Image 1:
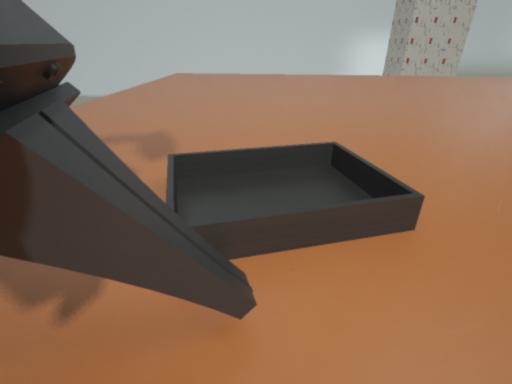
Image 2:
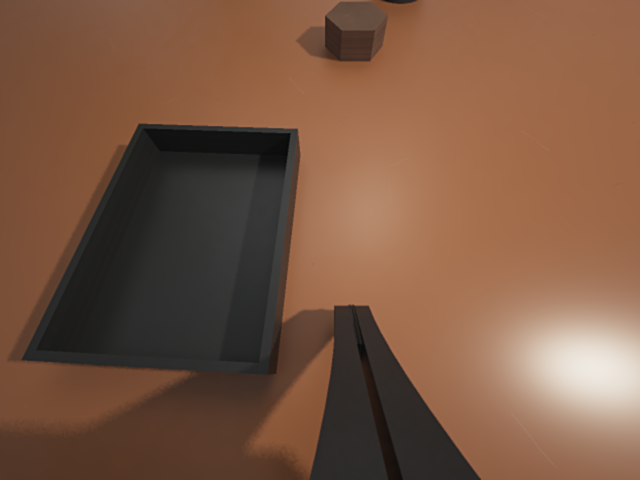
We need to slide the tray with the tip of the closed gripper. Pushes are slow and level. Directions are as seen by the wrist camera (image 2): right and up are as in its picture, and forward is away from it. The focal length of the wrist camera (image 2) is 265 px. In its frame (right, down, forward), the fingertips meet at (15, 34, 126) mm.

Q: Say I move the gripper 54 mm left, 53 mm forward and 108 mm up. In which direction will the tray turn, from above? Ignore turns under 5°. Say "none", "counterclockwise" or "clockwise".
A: counterclockwise
